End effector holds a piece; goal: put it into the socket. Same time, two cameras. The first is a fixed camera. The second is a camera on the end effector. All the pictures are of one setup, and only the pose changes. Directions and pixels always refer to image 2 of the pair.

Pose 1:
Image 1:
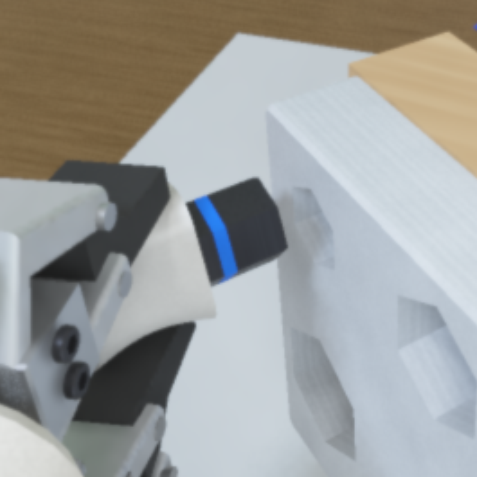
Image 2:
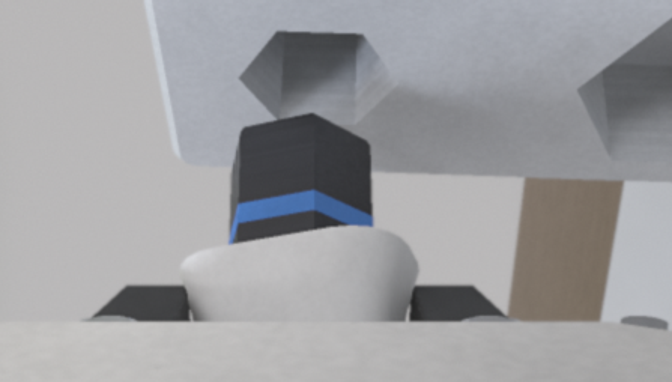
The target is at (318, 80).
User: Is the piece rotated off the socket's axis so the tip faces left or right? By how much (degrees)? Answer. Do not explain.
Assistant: Left, 2°
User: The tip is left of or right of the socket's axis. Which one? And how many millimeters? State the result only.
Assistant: Left, 2.1 mm
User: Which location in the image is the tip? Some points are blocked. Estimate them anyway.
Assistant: (299, 153)
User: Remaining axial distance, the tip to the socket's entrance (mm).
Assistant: 7.3 mm

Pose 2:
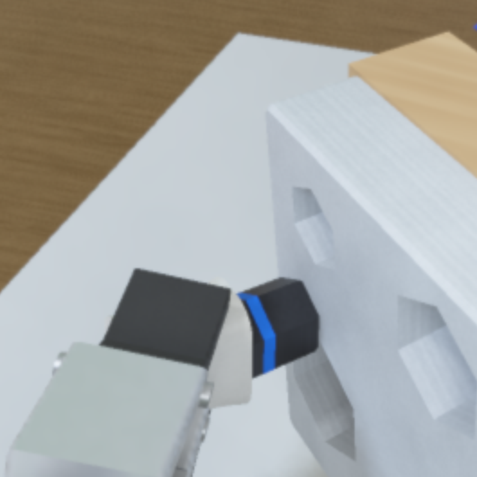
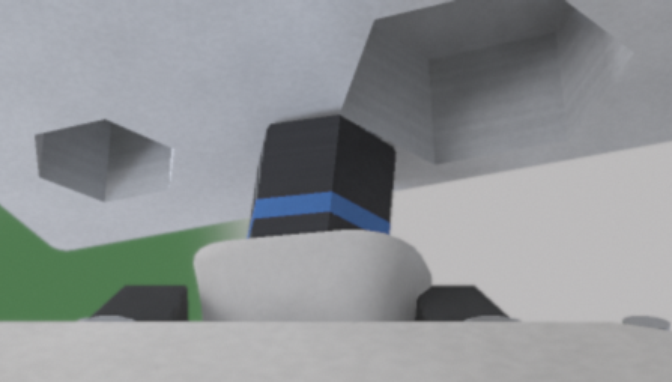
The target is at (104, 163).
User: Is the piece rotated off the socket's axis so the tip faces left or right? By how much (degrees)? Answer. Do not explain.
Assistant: Right, 6°
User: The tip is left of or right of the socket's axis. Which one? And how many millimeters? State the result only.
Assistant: Right, 29.6 mm
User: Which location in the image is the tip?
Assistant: (325, 154)
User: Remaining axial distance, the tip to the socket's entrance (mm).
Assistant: 1.1 mm

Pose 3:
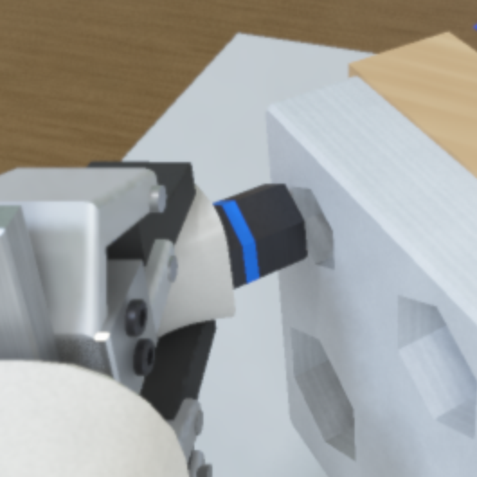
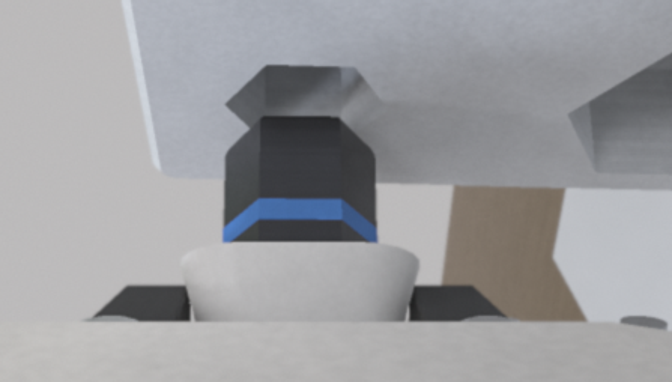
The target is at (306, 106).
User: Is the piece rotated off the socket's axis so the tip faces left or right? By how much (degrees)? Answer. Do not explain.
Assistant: 0°
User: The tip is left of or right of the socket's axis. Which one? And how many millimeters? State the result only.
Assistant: Left, 0.8 mm
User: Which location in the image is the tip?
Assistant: (300, 148)
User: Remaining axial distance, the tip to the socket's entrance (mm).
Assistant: 3.3 mm

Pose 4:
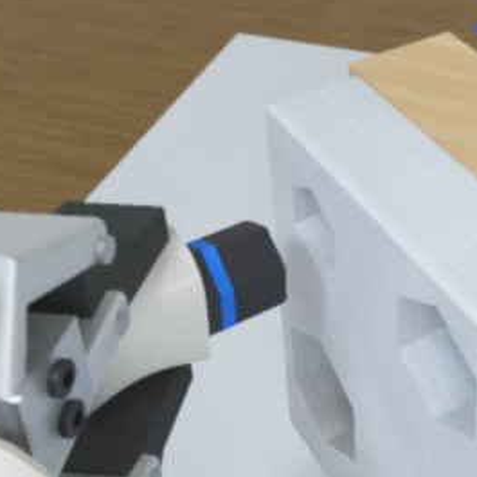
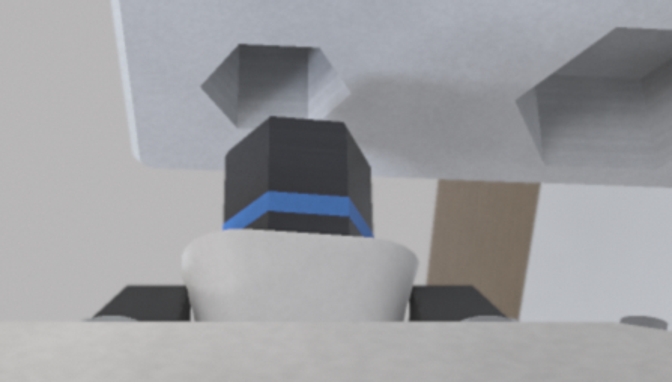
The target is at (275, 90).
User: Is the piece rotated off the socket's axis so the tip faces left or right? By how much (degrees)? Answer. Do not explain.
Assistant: 0°
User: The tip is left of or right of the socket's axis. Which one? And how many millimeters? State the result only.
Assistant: Right, 3.1 mm
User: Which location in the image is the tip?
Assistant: (298, 155)
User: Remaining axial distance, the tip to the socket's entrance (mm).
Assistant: 11.0 mm

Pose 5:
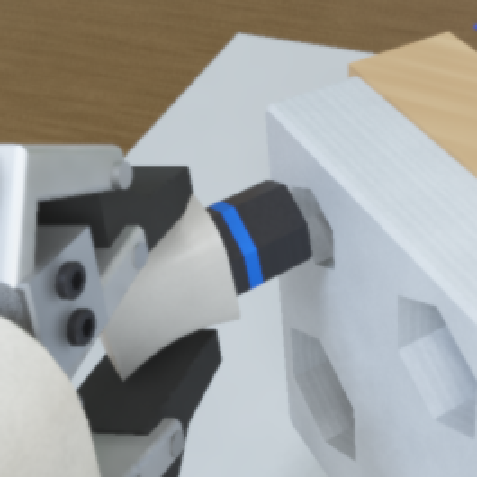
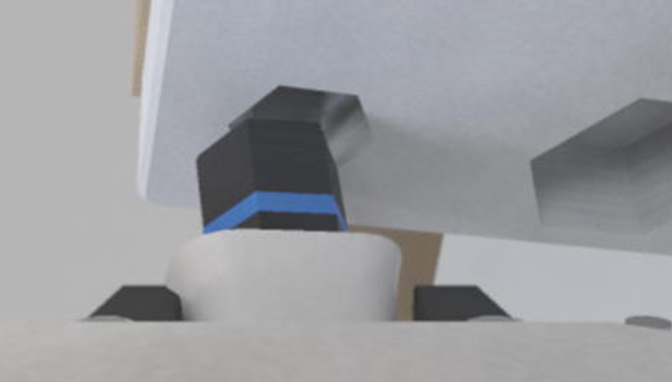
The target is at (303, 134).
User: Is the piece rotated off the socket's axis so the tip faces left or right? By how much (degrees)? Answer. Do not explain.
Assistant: Left, 6°
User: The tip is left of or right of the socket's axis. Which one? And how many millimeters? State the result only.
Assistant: Left, 5.0 mm
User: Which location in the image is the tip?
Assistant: (267, 158)
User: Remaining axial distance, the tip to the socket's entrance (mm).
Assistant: 4.8 mm

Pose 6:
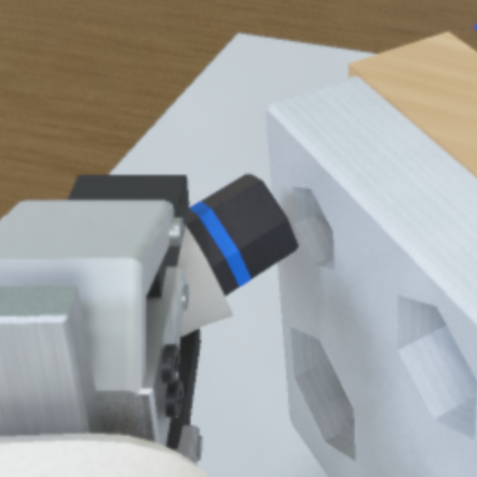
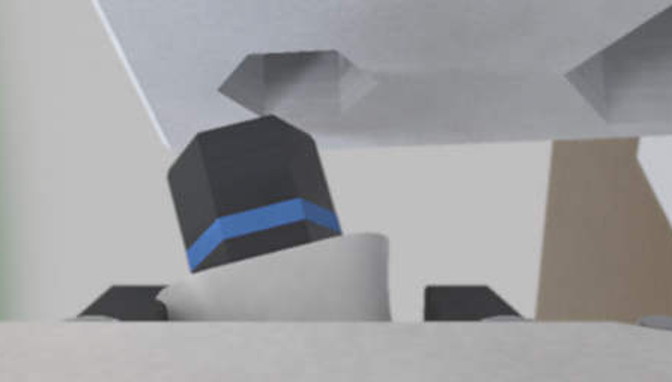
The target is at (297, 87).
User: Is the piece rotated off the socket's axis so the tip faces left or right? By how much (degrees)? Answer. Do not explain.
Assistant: Left, 14°
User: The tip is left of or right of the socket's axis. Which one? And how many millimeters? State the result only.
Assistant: Left, 7.5 mm
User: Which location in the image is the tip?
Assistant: (239, 151)
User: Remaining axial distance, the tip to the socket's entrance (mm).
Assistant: 7.9 mm
